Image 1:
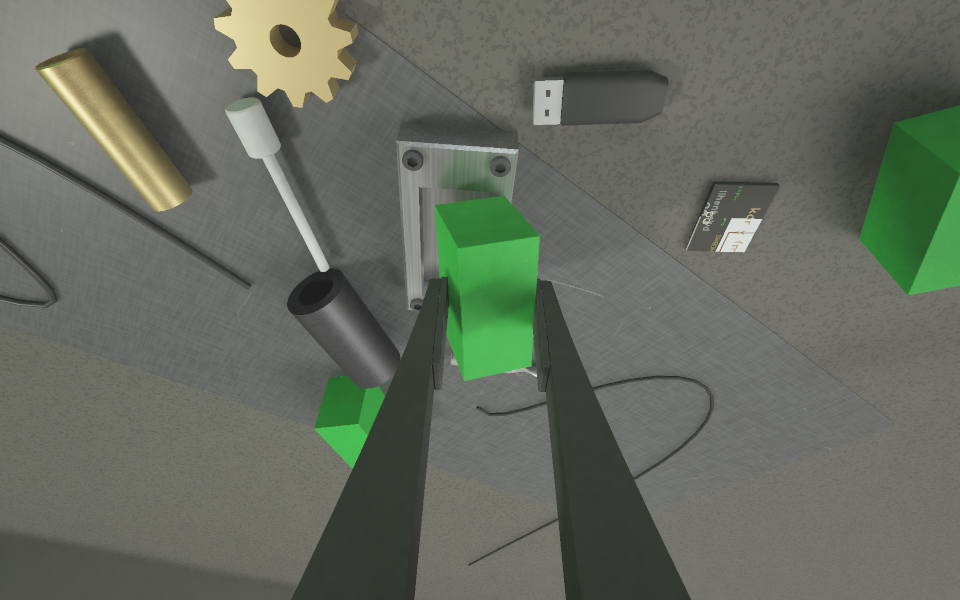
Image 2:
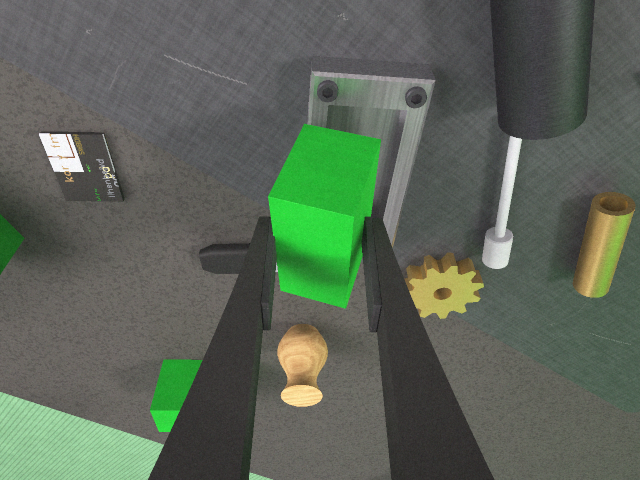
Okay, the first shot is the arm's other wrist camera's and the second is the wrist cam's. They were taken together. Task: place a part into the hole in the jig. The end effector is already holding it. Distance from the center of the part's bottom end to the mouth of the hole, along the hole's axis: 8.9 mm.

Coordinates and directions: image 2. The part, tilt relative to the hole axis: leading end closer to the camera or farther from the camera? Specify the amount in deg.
Closer, 9 deg
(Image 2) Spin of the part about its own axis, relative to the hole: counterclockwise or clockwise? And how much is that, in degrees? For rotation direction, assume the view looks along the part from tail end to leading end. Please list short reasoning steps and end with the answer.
Across its leading end, its midline runs from [306, 180] to [373, 195]
Matched to the hole, that would run from [306, 178] to [373, 196]
So it's rolled about 3° counterclockwise
=> Counterclockwise, 3 deg
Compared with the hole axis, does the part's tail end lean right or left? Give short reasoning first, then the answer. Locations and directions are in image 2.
Leading end at [339, 187]
30 mm back along its center line: [313, 253]
If it were straight, that would be at [343, 245]
The difference has a component of 30.7 px left
At about 3.16 px/mm, that's 30.7 / 3.16 = 9.7 mm
Its tail end leans asin(9.7 / 30) = 19° that way, so its leading end points right
=> Left
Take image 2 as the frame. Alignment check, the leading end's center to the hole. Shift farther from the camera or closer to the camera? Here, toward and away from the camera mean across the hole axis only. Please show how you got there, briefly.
Image 2: leading end at [339, 187], hole at [357, 174]
Image 1: leading end at [471, 265], hole at [454, 249]
Let g be the gap along the axis, d the offset away from image 2's camera, and s the offset to the right in image 2
s ≈ -6.8 mm
In image 2 it looks 3.9 mm out along the axis: 0.57 g + 0.82 d + 0.03 s = 3.9
In image 1 it looks 5.4 mm out along the axis: 0.64 g - 0.75 d + 0.17 s = 5.4
Solving: g = 8.9 mm, d = -1.2 mm
=> Farther
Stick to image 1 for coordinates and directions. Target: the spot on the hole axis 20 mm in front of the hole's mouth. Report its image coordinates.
[451, 285]
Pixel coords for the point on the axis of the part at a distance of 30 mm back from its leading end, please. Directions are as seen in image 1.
[496, 310]
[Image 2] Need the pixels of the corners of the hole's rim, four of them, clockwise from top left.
[328, 104], [407, 110], [380, 230], [315, 226]
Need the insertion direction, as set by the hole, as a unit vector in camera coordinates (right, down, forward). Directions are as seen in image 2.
[0.01, -0.67, 0.74]
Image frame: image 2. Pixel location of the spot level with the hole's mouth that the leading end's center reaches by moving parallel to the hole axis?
[338, 173]
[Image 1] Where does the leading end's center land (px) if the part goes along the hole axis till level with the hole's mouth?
[472, 250]
